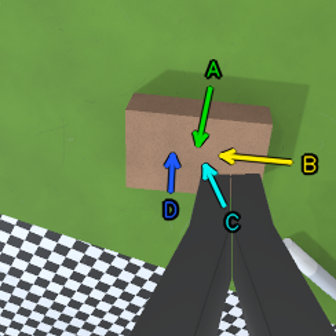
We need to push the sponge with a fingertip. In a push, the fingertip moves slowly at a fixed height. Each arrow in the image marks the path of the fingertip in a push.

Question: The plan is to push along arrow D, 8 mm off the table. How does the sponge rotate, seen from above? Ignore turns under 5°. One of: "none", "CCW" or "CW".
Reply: CW
